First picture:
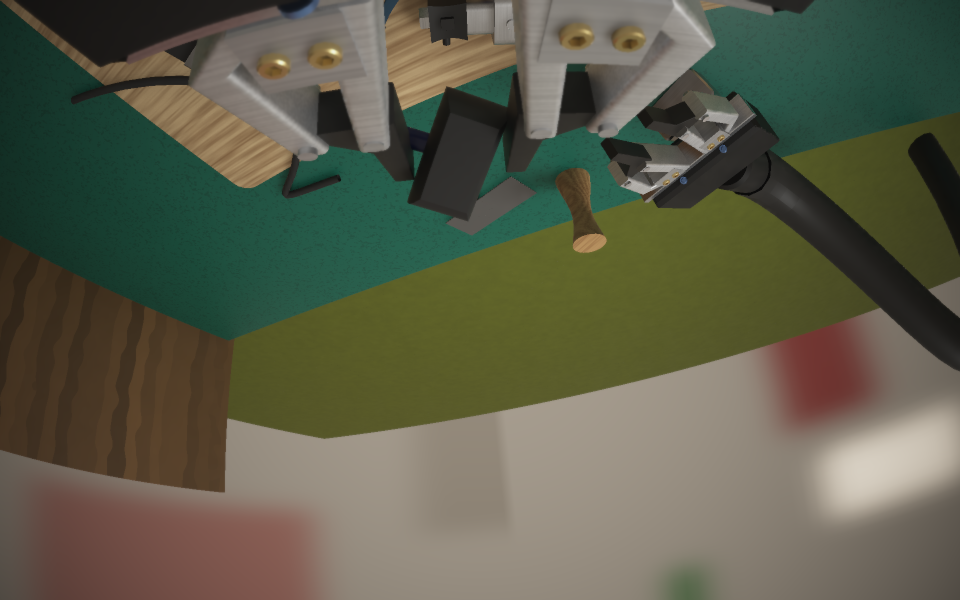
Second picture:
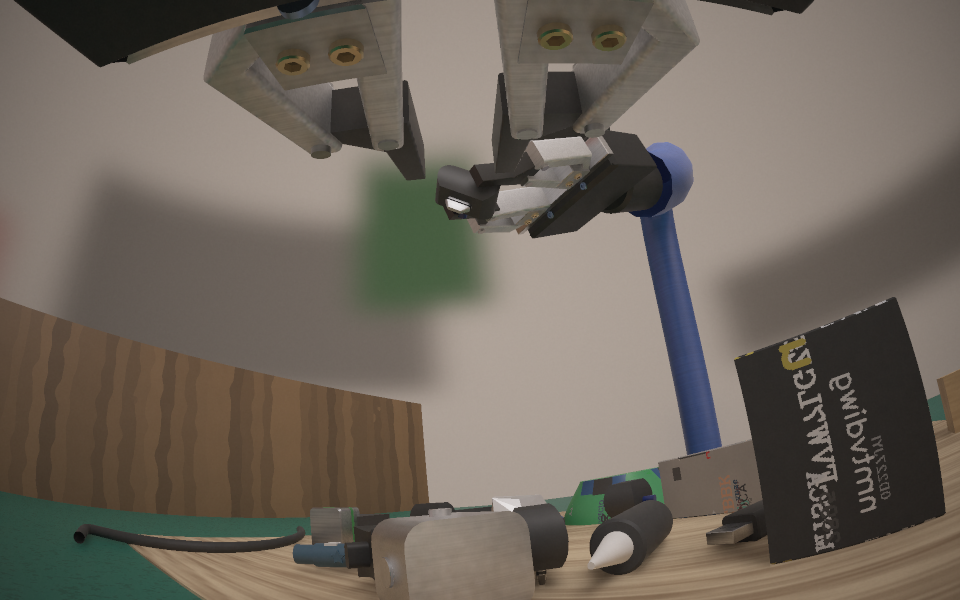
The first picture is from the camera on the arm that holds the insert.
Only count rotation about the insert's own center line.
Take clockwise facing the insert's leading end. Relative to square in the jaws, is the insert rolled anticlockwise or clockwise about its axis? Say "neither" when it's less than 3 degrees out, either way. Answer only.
Anticlockwise
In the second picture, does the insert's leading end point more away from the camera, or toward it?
Toward
